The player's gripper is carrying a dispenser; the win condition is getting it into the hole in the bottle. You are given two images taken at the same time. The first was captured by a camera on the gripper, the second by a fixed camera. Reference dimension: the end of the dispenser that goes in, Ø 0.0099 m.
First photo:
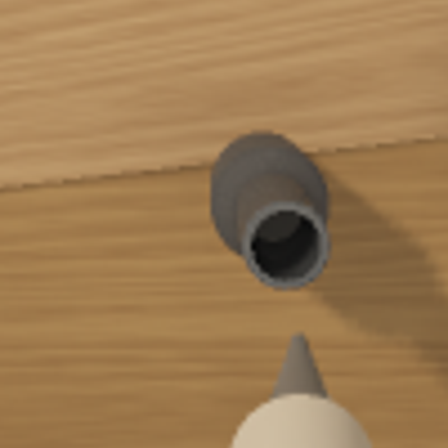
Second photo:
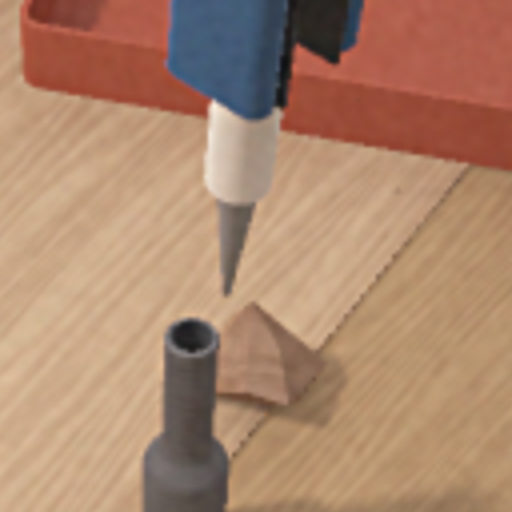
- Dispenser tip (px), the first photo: [298, 340]
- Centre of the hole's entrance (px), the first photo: [286, 245]
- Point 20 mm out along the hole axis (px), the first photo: [295, 270]
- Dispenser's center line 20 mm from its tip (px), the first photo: [300, 396]
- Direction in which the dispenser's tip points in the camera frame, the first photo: [0.06, -0.03, 1.00]
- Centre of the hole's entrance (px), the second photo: [192, 336]
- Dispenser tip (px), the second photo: [226, 293]
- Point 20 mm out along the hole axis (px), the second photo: [194, 277]
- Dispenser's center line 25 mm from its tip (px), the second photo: [234, 221]
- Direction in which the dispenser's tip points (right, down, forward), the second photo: [-0.08, 0.46, 0.88]
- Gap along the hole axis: 20.6 mm
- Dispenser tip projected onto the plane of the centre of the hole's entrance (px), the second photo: [222, 353]
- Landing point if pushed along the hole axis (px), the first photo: [288, 306]

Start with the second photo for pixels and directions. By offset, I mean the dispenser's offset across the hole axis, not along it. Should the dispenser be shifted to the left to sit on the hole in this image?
Yes

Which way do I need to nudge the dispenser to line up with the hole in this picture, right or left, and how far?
Left, 7.5 mm

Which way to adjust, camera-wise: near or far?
Far.

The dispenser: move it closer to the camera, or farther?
Farther

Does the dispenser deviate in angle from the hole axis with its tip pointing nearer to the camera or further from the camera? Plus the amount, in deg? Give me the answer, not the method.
Further, 6°

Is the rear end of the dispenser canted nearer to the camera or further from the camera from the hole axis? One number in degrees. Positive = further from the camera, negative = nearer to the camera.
-6

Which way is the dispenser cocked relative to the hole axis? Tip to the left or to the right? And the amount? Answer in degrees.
Left, 1°

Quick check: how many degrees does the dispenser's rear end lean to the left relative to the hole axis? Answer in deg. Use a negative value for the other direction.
-1
